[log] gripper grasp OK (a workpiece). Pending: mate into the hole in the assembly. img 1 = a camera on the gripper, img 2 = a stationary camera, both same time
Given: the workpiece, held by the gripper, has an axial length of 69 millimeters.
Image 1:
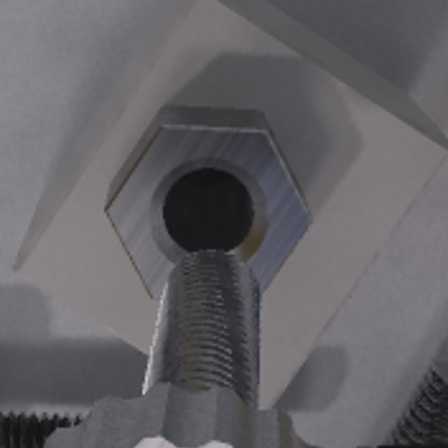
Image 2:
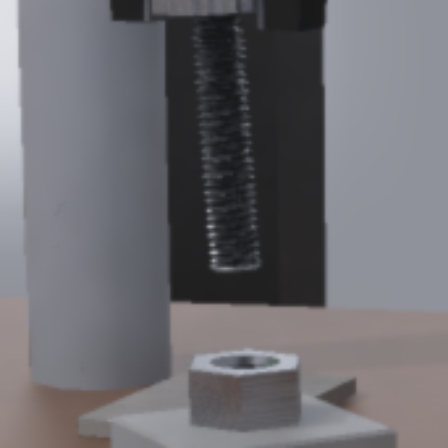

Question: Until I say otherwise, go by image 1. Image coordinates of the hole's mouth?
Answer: (208, 216)
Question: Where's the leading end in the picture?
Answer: (212, 293)
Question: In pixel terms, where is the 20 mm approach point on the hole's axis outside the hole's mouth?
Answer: (211, 260)
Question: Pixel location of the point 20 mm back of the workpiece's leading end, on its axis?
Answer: (205, 357)
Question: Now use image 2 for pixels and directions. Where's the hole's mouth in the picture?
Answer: (245, 361)
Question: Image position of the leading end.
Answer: (236, 267)
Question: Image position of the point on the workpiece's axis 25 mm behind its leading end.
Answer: (227, 160)
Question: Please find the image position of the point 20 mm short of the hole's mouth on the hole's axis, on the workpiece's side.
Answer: (243, 278)
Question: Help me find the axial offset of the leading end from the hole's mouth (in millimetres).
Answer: 23.2
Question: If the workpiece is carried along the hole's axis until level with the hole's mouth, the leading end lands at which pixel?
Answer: (237, 364)
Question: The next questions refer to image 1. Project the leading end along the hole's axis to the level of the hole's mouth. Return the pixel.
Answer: (208, 239)
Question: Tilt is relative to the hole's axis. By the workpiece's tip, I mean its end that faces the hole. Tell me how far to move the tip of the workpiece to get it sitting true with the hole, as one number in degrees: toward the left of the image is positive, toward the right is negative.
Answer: 3°
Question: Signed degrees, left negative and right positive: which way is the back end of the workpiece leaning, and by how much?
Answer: -3°
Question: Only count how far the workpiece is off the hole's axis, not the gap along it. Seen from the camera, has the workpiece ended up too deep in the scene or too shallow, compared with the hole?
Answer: Too deep
